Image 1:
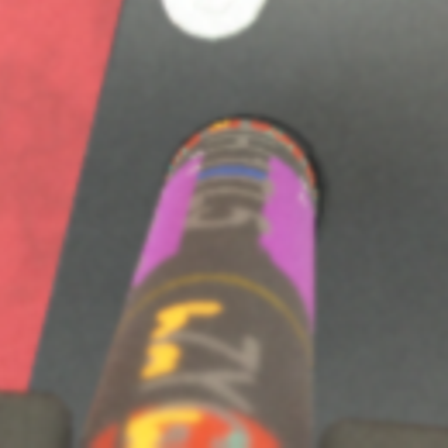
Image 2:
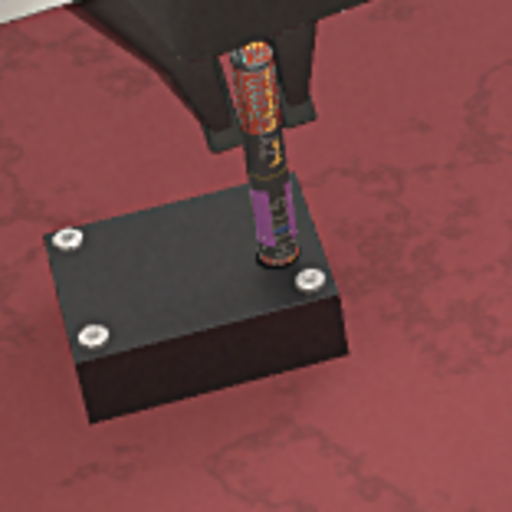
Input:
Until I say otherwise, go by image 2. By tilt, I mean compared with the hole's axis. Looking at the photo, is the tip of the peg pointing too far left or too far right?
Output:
It's pointing too far left.

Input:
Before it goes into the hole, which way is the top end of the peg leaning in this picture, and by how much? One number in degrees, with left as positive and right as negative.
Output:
-2°
